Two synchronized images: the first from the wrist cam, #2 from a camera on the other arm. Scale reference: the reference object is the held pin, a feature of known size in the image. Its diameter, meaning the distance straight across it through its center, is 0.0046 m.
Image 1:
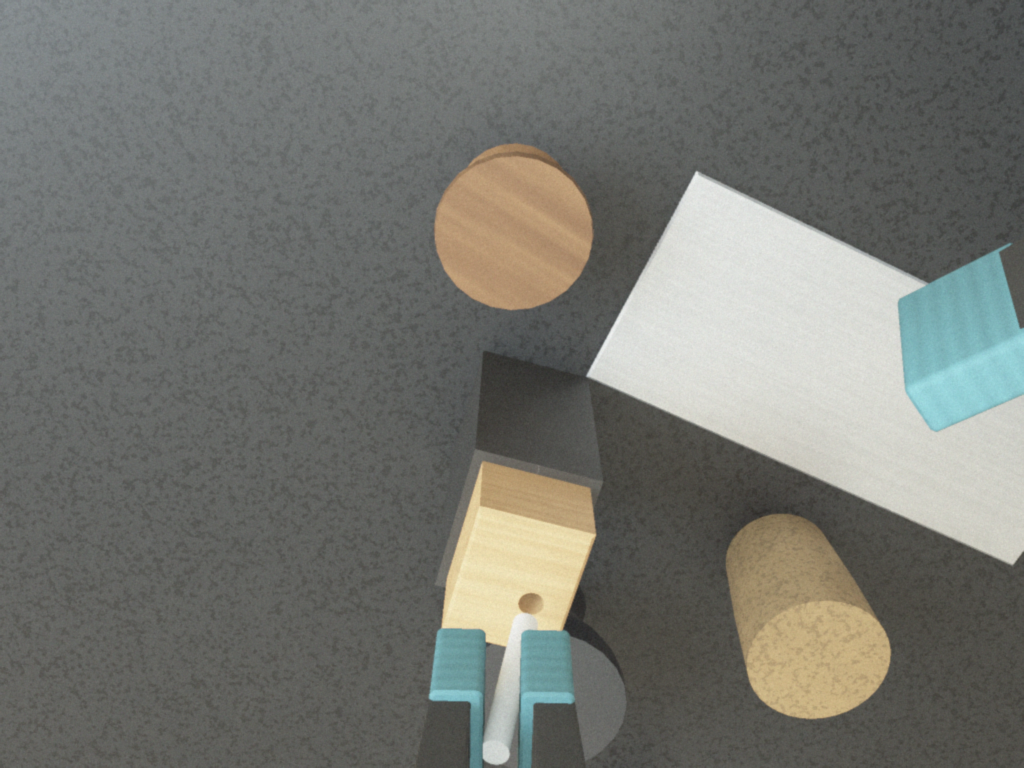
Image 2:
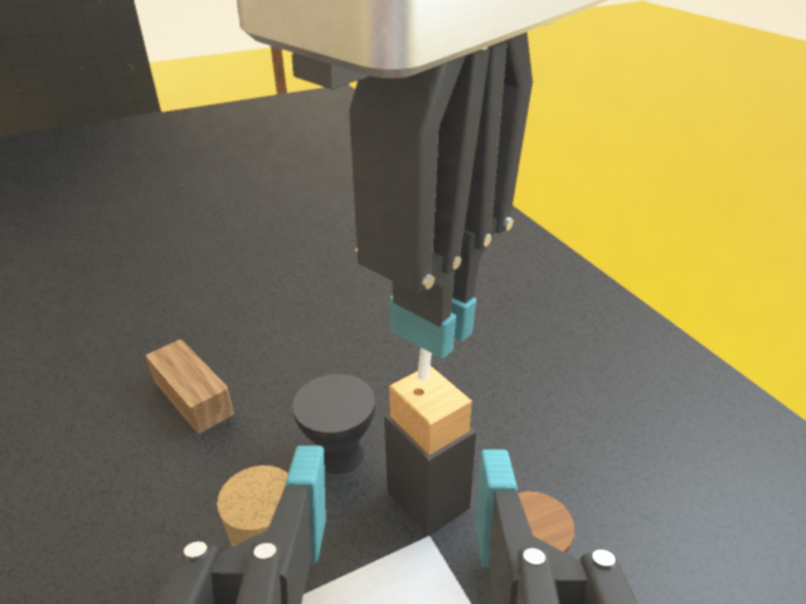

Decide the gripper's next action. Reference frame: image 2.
Swing the held pin's tail end 5° to the left and 6° toward the viewer, pivoting on its tip. Move the held pin 1.7 mm to the left. Then guide it straight in.
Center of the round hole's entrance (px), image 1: (531, 603)
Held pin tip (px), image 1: (525, 623)
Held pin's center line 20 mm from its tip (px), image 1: (509, 692)
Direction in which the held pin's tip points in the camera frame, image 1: [0.15, -0.38, 0.91]
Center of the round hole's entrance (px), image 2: (418, 391)
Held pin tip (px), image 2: (422, 377)
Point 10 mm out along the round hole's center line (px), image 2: (418, 374)
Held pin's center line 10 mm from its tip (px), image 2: (425, 357)
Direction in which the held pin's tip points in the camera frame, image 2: [-0.08, 0.86, 0.50]
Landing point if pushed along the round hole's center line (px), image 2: (422, 391)
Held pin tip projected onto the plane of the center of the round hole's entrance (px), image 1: (525, 597)
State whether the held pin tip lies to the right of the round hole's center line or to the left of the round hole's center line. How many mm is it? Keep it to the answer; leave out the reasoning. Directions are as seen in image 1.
Left, 1.1 mm
